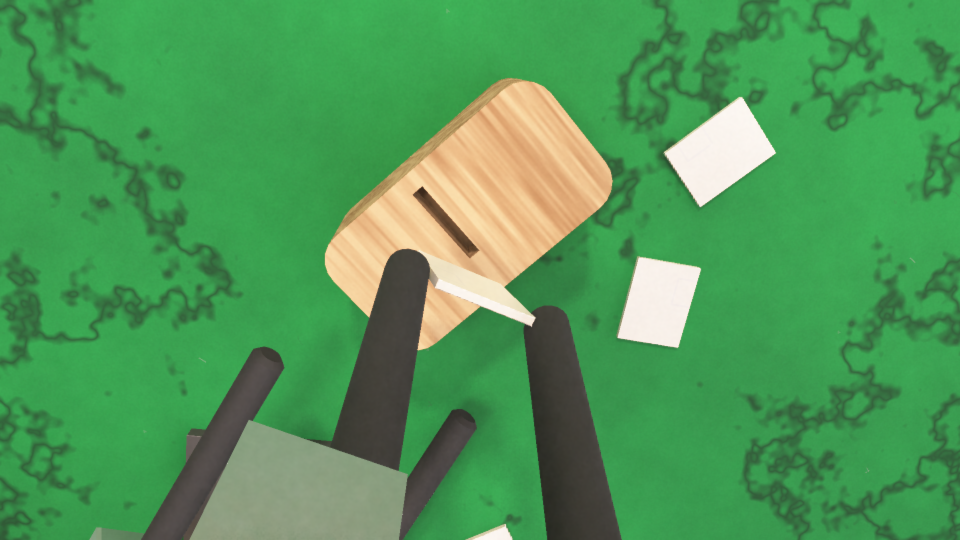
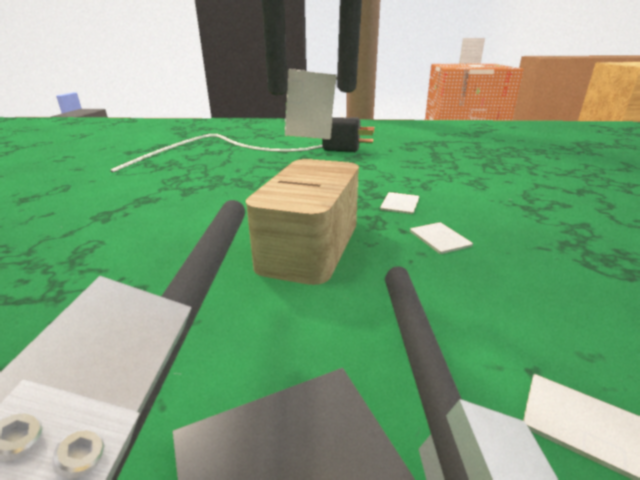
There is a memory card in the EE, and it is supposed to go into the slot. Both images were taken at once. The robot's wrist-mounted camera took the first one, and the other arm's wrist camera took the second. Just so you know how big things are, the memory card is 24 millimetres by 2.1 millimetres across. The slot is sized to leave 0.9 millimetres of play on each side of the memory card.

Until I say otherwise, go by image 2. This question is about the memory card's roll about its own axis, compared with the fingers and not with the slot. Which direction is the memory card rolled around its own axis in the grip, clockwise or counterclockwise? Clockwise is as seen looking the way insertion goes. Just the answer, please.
clockwise
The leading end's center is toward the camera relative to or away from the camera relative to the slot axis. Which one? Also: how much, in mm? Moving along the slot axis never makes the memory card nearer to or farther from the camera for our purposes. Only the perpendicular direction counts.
4 mm toward
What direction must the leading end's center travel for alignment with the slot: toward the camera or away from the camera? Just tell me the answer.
away
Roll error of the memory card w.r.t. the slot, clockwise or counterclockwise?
counterclockwise
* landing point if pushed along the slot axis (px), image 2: (308, 186)
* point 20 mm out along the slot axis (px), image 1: (447, 239)
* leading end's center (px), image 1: (458, 270)
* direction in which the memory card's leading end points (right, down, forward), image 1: [-0.22, -0.22, 0.95]
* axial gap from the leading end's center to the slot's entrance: 27 mm
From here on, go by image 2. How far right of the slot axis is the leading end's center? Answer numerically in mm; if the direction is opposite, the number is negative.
5
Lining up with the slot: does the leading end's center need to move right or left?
left
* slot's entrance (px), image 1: (446, 223)
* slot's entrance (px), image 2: (299, 183)
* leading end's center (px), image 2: (307, 137)
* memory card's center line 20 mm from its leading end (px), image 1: (474, 289)
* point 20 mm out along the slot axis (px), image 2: (297, 149)
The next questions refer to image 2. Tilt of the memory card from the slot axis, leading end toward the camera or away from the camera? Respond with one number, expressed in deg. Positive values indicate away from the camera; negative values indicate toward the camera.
-7
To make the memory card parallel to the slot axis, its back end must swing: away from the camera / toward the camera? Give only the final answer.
toward
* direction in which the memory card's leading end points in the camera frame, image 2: [-0.10, 0.94, 0.33]
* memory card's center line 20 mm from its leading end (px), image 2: (310, 97)
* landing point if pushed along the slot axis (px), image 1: (455, 244)
